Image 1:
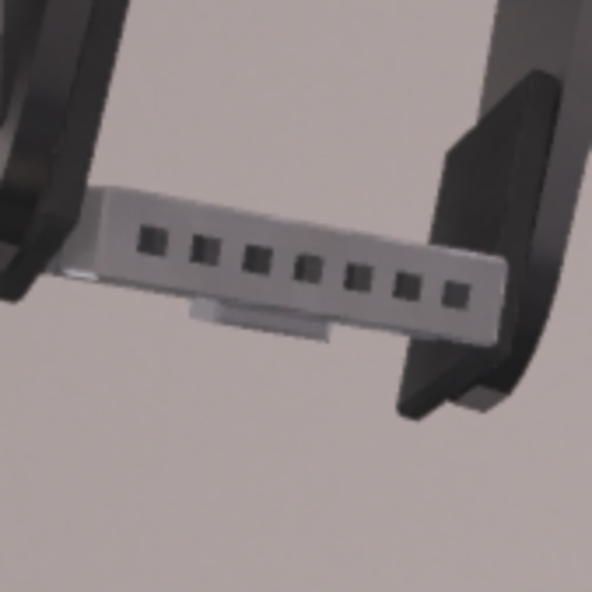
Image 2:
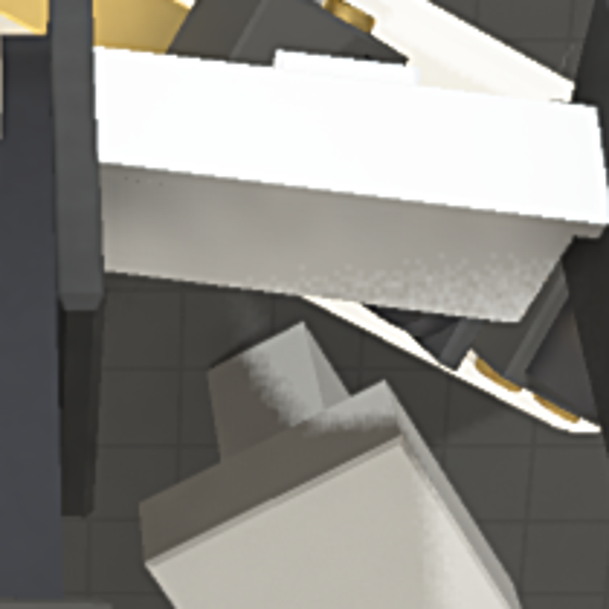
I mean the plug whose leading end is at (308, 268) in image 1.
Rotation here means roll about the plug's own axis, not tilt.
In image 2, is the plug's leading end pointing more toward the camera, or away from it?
away
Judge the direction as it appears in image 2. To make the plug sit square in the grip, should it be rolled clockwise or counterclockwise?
counterclockwise
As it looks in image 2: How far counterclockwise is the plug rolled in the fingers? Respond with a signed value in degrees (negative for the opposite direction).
-7
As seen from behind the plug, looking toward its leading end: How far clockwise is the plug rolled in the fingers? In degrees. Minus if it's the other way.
7
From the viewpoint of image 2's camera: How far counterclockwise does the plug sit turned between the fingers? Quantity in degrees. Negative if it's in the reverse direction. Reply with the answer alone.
-7
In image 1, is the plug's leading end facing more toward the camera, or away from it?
toward
